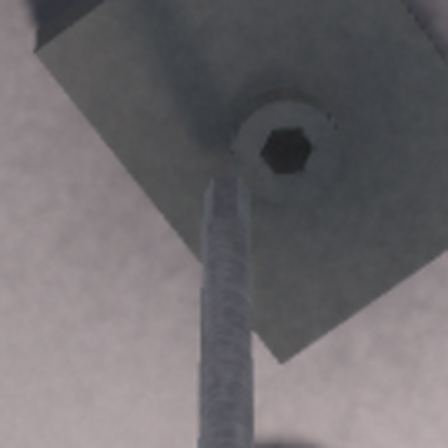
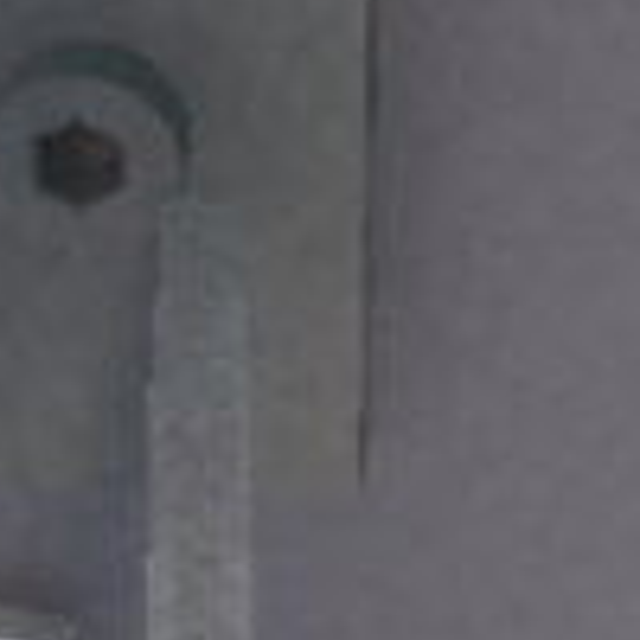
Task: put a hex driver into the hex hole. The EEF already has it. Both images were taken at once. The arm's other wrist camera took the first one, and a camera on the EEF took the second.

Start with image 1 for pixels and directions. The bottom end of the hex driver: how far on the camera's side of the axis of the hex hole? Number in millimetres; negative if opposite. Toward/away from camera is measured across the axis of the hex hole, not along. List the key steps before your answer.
Image 1: tip at (227, 193), hex hole at (286, 152)
Image 2: tip at (199, 225), hex hole at (79, 168)
Let g be the gap along the axis, d the offset away from image 1's camera, and s the offset to the right in image 1
s ≈ -6.8 mm
In image 1 it looks 2.3 mm out along the axis: 0.32 g + 0.95 d + 0.04 s = 2.3
In image 2 it looks 1.1 mm out along the axis: 0.49 g - 0.87 d - 0.12 s = 1.1
Solving: g = 3.4 mm, d = 1.6 mm
Answer: -1.6
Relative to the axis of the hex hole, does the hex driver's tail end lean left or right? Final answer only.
Left
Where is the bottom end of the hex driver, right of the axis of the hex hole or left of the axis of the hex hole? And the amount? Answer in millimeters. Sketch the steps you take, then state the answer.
Tip at (227, 193), hex hole at (286, 152)
Gap along the axis ≈ 3.4 mm
Pushed straight in, it lands at (225, 182)
Its miss has a component of 67.0 px left
Scale that way ≈ 9.9 px/mm
Offset = 67.0 / 9.9 = 6.8 mm
Answer: 6.8 mm left
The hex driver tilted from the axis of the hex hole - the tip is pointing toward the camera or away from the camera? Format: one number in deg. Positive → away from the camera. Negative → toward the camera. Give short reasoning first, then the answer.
Tip at (227, 193)
30 mm back along its center line: (226, 336)
If it were straight, that would be at (248, 302)
The difference has a component of 29.7 px away from the camera
At about 10.39 px/mm, that's 29.7 / 10.39 = 2.9 mm
Its tail end leans asin(2.9 / 30) = 6° that way, so its tip points toward the camera
Answer: -6
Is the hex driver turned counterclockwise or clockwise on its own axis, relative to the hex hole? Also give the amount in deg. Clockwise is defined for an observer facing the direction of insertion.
0°
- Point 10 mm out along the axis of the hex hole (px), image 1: (295, 184)
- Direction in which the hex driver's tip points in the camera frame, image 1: [0.00, -0.46, 0.89]
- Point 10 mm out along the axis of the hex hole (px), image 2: (52, 259)
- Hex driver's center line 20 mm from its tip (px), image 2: (200, 403)
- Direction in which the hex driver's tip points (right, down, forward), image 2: [0.00, -0.46, 0.89]
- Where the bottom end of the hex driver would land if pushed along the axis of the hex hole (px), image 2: (207, 195)
